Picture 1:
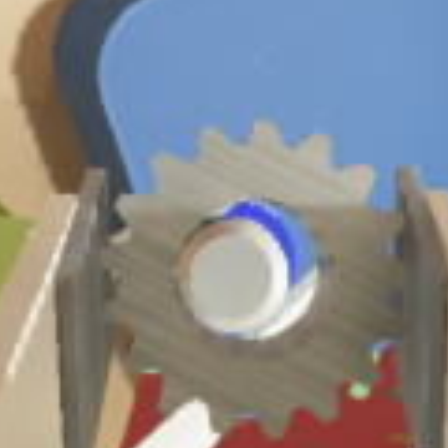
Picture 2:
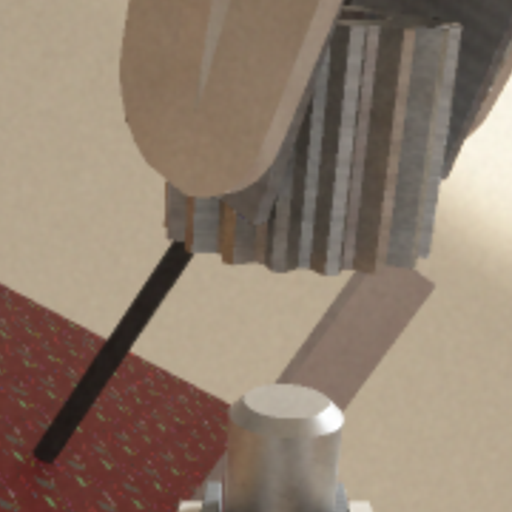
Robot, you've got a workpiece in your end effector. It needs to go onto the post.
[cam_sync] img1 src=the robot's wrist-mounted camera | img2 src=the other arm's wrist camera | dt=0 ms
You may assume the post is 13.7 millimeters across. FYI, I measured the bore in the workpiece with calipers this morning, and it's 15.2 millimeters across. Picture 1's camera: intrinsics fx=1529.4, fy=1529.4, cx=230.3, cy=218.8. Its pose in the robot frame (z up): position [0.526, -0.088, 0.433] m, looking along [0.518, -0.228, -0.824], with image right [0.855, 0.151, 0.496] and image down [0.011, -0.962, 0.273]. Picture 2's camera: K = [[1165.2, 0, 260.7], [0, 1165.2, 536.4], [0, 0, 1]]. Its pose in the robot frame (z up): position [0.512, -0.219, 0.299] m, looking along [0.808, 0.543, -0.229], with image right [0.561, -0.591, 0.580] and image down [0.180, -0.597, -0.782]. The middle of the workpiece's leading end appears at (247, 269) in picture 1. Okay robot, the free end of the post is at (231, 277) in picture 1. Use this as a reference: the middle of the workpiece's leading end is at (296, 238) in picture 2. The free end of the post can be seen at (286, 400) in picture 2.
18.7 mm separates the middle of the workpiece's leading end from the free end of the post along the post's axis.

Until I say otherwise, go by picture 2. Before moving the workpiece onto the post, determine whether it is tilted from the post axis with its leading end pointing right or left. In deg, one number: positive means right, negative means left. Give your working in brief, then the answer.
Leading end at (296, 238)
10 mm back along its center line: (305, 146)
If it were straight, that would be at (303, 146)
The difference has a component of 2.3 px right
At about 9.23 px/mm, that's 2.3 / 9.23 = 0.2 mm
Its back end leans asin(0.2 / 10) = 1° that way, so its leading end points left
So: -1
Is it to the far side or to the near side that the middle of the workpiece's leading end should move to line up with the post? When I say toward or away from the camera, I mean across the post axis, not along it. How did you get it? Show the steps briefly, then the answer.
Leading end at (296, 238), post at (286, 400)
Gap along the axis ≈ 18.7 mm
Pushed straight on, it lands at (286, 392)
Its miss has a component of 8.7 px to the far side
Scale that way ≈ 3.28 px/mm
Offset = 8.7 / 3.28 = 2.7 mm
So: Near side
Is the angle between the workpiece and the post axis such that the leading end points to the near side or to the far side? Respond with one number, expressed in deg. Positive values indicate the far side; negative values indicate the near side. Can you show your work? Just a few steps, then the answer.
If it were straight, the workpiece would be seen about 75° from end-on
It's seen about 76° from end-on
Its back end leans 76 - 75 = 1° to the far side, so its leading end points to the near side
So: -1
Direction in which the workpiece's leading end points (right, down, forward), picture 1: [-0.03, -0.01, 1.00]
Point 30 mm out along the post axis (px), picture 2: (304, 138)
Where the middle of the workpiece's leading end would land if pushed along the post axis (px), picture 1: (248, 262)
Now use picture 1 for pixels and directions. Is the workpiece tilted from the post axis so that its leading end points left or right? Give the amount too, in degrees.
Left, 2 degrees
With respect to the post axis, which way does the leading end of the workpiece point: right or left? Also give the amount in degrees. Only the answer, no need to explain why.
Left, 2 degrees
